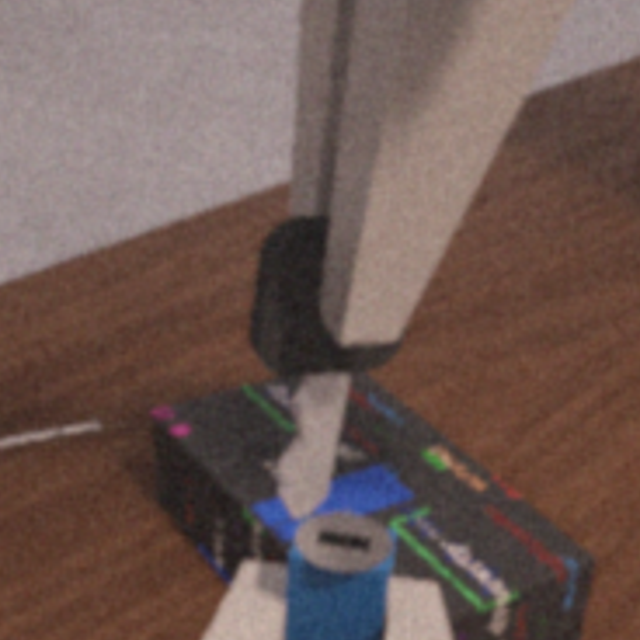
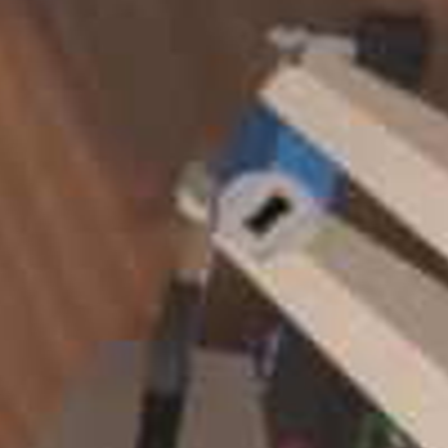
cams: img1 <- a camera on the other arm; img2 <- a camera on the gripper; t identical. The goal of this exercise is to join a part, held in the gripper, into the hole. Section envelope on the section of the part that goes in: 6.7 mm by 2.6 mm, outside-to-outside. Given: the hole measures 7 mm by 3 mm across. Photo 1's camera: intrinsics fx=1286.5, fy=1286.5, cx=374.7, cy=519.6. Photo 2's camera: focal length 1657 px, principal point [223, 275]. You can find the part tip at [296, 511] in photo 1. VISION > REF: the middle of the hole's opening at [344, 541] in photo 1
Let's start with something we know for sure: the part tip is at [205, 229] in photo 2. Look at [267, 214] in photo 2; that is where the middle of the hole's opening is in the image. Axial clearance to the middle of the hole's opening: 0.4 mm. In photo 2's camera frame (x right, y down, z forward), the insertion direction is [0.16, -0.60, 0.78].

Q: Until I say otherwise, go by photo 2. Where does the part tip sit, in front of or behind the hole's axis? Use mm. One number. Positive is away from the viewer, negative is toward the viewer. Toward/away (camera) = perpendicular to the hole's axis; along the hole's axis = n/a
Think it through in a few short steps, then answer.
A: Photo 2: leading end at [205, 229], hole at [267, 214]
Photo 1: leading end at [296, 511], hole at [344, 541]
Let g be the gap along the axis, d the offset away from photo 2's camera, and s the offset to the right in photo 2
s ≈ -6.9 mm
In photo 2 it looks 3.7 mm out along the axis: 0.59 g + 0.81 d + 0.02 s = 3.7
In photo 1 it looks 3.1 mm out along the axis: 0.8 g - 0.23 d - 0.55 s = 3.1
Solving: g = 0.4 mm, d = 4.4 mm
Final answer: 4.4
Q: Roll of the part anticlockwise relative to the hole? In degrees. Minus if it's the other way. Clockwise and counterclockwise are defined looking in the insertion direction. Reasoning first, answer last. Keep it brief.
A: Across its leading end, its midline runs from [195, 228] to [216, 231]
Matched to the hole, that would run from [197, 223] to [214, 236]
So it's rolled about 31° anticlockwise
Final answer: 31
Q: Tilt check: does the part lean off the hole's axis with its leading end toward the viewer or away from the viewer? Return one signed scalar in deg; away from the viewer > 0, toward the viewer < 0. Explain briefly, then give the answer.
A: If it were straight, the part would be seen about 37° from end-on
It's seen about 33° from end-on
Its rear end leans 37 - 33 = 4° toward the viewer, so its leading end points away from the viewer
Final answer: 4
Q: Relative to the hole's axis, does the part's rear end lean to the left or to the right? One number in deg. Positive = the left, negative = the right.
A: -1
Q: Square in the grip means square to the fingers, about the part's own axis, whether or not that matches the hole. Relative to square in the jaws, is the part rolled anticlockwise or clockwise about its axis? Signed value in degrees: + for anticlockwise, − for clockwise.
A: 0
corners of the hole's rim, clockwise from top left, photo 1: [319, 530], [372, 538], [369, 552], [315, 543]
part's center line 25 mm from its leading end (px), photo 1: [325, 345]
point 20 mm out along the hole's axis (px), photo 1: [358, 408]
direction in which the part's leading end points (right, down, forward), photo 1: [-0.18, 0.80, 0.58]
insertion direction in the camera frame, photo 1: [-0.10, 0.81, 0.58]
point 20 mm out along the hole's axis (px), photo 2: [242, 315]
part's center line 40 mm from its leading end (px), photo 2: [155, 432]
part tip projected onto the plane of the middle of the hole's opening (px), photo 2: [206, 228]
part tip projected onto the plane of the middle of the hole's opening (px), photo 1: [296, 514]
